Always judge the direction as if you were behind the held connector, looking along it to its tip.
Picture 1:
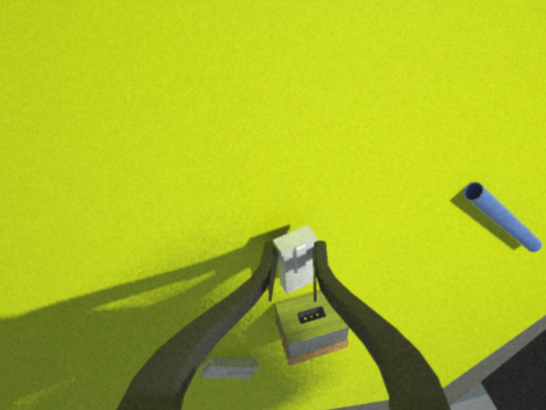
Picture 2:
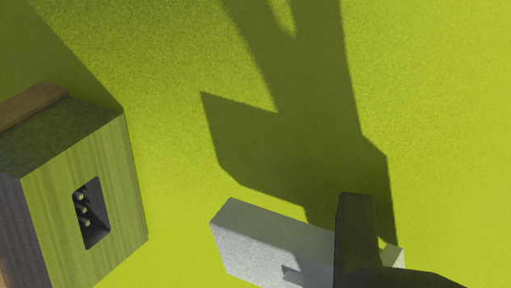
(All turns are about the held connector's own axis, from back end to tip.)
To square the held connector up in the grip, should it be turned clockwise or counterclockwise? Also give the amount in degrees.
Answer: clockwise, 30 degrees
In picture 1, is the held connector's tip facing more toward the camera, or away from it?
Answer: away
